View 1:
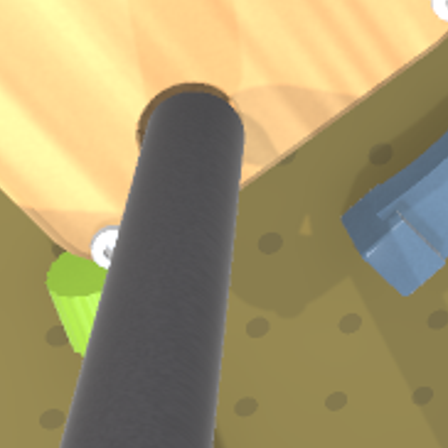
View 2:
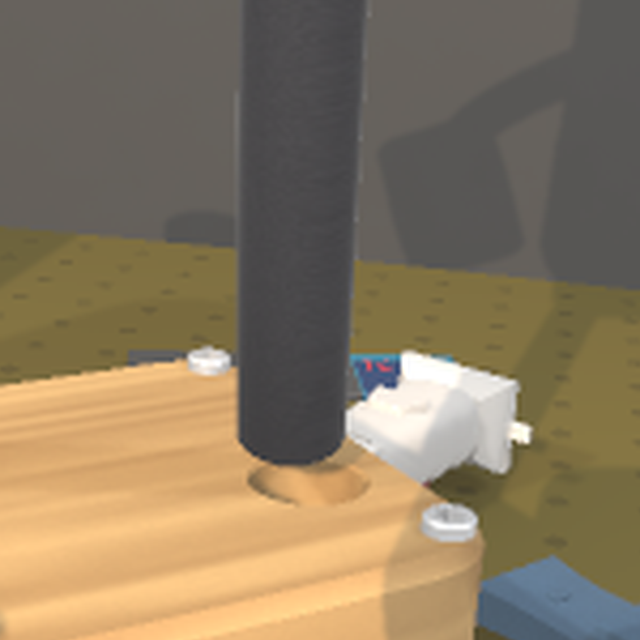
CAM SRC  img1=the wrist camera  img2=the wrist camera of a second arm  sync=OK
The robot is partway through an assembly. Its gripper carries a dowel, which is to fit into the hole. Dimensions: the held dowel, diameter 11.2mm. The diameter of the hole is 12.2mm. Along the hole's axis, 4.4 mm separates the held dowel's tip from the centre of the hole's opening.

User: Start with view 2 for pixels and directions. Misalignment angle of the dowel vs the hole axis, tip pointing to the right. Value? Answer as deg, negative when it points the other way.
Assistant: +1

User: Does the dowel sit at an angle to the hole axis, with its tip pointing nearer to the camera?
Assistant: No
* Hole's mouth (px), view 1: (190, 130)
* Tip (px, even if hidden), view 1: (196, 132)
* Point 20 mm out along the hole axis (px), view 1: (224, 216)
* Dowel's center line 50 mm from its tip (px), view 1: (141, 425)
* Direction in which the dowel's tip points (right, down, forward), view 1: [-0.01, -0.39, 0.92]
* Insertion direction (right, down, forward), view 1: [-0.27, -0.38, 0.88]
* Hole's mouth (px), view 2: (308, 479)
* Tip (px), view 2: (290, 438)
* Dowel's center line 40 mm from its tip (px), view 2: (301, 78)
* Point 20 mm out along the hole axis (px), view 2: (319, 295)
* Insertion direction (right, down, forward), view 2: [-0.05, 0.94, 0.33]
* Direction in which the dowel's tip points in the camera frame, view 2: [-0.02, 0.83, 0.56]
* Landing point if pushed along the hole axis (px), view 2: (288, 478)
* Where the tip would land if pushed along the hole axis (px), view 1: (189, 115)

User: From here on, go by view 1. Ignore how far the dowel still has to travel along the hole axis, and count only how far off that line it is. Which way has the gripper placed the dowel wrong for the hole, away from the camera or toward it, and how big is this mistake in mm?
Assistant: Toward the camera, 2.0 mm.
